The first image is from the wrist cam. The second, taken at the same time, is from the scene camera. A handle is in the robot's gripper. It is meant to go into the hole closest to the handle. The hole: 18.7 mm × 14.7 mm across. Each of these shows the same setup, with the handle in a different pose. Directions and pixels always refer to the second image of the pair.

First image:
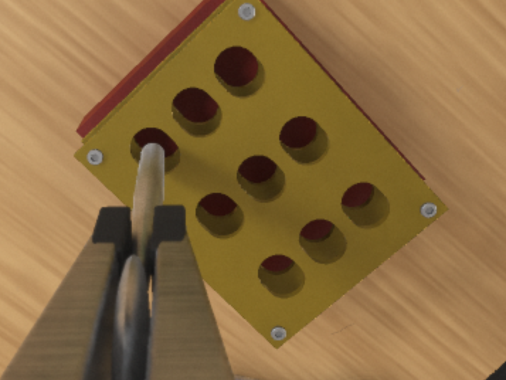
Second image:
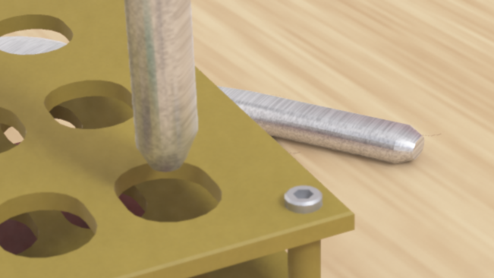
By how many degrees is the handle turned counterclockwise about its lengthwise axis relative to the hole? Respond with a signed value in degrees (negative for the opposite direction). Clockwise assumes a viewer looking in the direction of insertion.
-42
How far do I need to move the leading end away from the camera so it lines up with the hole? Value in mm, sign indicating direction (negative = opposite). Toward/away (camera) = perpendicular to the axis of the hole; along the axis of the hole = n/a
-0.1
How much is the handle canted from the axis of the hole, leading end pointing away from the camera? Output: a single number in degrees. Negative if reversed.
0
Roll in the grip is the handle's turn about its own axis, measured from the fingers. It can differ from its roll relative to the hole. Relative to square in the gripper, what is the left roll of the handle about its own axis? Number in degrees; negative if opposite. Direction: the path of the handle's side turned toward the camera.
0
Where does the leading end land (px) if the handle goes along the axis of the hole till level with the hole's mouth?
[170, 190]
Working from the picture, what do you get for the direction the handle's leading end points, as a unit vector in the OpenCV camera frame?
[0.04, 0.86, 0.51]

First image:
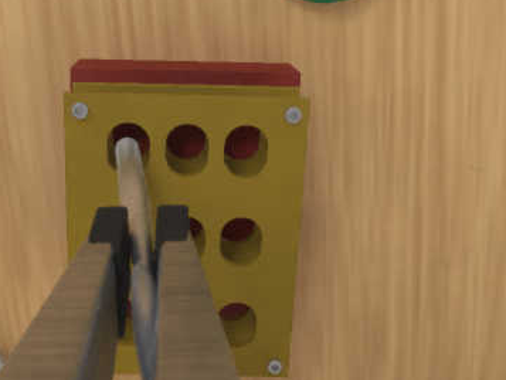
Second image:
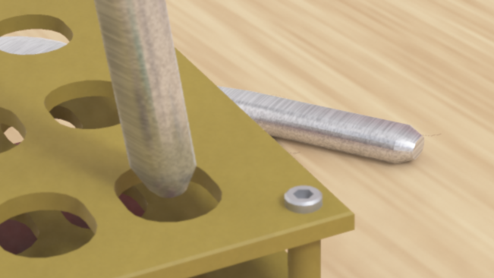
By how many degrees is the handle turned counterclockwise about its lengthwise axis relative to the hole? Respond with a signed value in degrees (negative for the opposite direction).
12
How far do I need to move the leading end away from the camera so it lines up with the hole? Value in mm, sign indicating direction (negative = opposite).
-0.4
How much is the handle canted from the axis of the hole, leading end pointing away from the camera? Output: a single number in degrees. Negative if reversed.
1
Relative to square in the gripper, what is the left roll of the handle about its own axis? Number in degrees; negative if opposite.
-9
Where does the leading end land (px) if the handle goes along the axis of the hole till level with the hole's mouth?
[167, 189]
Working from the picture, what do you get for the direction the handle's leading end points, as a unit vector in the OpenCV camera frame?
[0.15, 0.84, 0.52]
